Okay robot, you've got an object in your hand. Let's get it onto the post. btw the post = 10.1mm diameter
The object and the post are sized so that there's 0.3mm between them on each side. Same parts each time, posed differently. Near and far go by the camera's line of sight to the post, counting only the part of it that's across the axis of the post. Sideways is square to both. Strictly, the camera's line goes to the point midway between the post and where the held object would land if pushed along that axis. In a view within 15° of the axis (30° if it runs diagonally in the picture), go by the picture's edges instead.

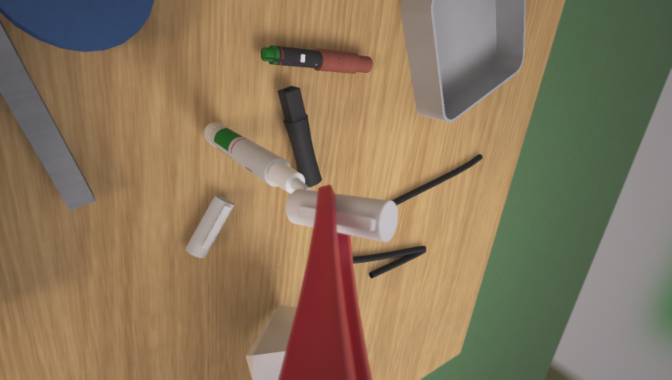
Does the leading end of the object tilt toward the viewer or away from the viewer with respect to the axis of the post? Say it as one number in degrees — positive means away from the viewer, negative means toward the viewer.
-8
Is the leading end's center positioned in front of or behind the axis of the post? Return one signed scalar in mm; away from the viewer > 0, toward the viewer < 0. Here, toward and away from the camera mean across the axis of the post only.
-3.1
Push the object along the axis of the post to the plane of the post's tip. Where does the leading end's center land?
(292, 202)
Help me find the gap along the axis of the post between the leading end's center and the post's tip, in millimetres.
3.3 mm

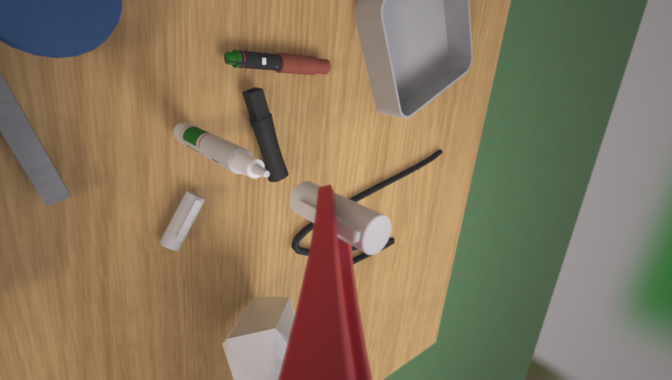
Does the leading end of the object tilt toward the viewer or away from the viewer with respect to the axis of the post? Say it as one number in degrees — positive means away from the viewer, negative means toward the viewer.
0
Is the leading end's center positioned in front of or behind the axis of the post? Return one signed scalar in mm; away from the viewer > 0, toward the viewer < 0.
-0.7
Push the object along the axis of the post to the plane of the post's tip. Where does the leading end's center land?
(264, 176)
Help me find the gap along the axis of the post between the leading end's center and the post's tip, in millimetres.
29.4 mm

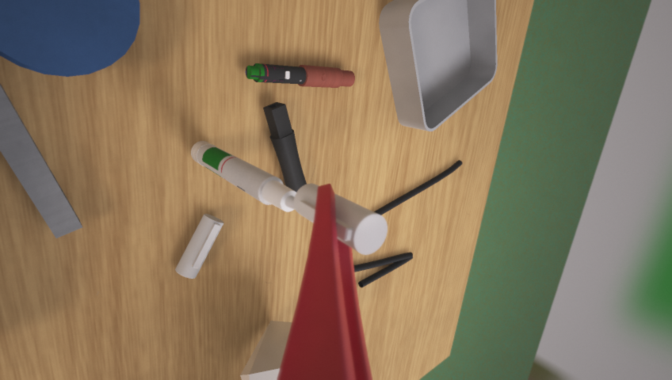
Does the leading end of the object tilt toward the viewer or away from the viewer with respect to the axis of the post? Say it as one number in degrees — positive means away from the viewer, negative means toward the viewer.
8
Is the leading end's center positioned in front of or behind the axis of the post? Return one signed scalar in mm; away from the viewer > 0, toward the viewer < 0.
-2.2
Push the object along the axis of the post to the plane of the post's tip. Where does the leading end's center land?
(304, 197)
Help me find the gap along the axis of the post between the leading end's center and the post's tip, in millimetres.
2.3 mm

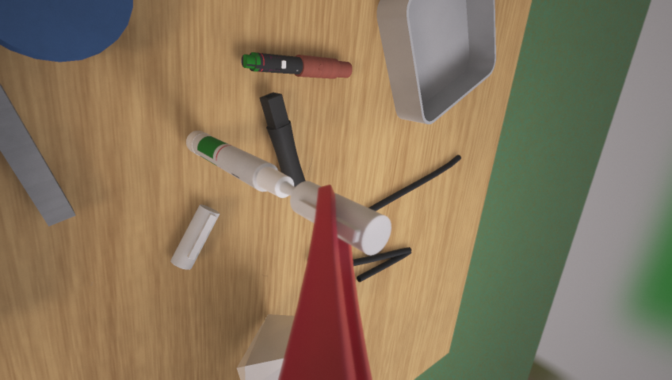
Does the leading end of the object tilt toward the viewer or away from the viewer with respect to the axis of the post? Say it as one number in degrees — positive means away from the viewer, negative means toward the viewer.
0
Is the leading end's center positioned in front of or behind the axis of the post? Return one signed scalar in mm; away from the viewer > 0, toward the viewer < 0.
0.0
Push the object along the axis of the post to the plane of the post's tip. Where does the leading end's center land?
(298, 194)
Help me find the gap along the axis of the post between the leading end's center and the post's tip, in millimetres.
3.9 mm

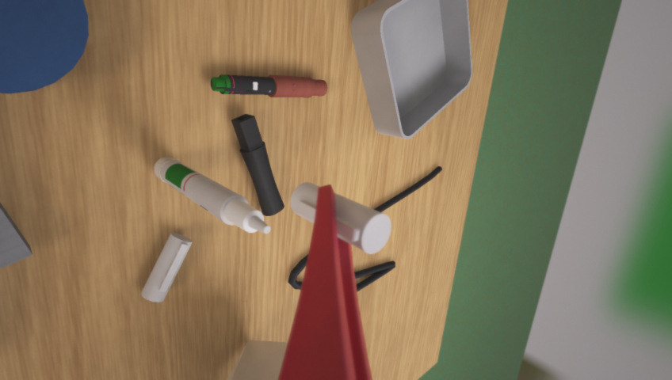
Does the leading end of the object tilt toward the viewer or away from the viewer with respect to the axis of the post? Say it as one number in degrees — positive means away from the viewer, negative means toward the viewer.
3
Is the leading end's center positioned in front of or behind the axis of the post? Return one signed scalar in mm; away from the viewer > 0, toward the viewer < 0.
6.0
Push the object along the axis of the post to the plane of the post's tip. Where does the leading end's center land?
(298, 196)
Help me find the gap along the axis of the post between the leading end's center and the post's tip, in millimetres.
3.4 mm
